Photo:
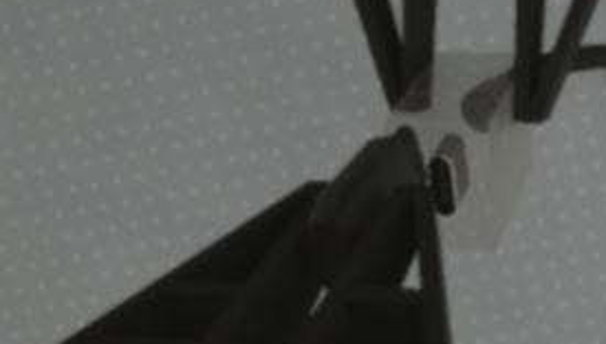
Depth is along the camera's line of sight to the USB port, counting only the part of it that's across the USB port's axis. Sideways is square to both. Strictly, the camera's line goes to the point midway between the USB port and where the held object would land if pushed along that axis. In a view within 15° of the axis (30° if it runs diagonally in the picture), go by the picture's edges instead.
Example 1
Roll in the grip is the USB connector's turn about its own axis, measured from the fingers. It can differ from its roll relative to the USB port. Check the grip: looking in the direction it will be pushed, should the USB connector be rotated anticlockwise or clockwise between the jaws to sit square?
It should be rotated clockwise between the jaws.
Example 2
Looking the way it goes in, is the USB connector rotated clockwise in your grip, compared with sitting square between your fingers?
No
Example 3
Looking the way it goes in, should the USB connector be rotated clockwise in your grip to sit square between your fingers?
Yes
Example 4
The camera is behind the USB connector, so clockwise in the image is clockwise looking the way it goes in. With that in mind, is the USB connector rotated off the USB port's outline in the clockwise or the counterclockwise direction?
It's rotated off in the counterclockwise direction.
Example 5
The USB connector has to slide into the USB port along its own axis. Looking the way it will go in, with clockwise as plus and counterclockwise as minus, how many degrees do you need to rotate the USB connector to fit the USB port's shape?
+10°
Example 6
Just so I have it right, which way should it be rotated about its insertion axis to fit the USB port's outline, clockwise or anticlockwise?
Clockwise
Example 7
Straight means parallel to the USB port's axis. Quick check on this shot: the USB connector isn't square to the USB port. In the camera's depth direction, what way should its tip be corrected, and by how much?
Toward the camera, 5°
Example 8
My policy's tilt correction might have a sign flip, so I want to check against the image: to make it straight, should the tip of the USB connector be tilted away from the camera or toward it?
The tip should be tilted toward the camera.
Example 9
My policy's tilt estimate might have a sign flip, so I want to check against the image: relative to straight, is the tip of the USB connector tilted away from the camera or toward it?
The tip is tilted away from the camera.
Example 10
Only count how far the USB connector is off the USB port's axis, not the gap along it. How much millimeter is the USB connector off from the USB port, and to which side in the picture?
5 mm to the left
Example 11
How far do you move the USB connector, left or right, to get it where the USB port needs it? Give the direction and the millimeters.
5 mm right
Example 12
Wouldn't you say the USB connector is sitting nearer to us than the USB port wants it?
Yes
